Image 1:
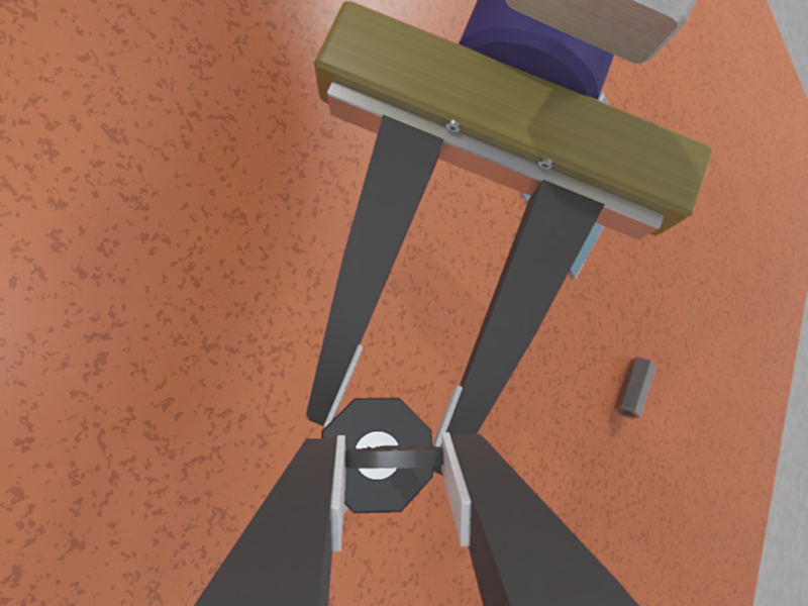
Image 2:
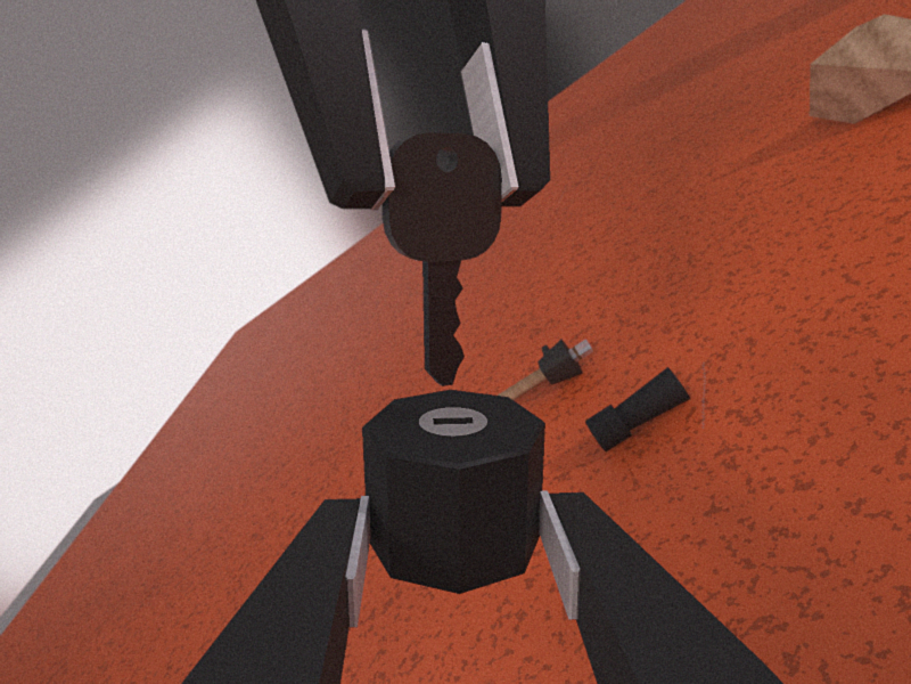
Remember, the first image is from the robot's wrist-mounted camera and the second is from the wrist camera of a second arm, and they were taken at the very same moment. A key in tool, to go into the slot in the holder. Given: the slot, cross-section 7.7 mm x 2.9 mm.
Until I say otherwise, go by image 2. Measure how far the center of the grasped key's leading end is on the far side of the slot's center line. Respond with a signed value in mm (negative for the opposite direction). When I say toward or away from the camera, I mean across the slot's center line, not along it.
-2.3
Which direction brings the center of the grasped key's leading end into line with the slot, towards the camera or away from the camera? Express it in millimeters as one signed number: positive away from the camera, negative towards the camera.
2.3
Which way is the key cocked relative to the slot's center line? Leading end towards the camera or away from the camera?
Towards
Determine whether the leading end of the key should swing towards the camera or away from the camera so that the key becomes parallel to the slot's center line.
Away
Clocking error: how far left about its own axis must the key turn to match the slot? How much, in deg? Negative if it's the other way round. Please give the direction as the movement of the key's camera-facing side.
23
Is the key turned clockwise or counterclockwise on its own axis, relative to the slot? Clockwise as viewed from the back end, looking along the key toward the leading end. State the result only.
Counterclockwise
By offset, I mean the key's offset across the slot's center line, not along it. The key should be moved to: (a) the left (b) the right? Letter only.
b
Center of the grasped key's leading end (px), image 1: [387, 449]
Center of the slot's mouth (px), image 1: [377, 455]
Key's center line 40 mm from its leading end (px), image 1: [395, 458]
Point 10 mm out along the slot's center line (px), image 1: [379, 454]
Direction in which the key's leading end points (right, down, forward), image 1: [-0.07, 0.19, 0.98]
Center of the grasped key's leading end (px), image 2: [444, 383]
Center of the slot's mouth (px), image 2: [453, 421]
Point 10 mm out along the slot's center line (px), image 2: [452, 372]
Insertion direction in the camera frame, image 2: [0.00, 0.95, 0.30]
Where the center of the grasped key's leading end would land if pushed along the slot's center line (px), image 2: [445, 426]
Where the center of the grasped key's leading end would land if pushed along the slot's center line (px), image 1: [385, 450]
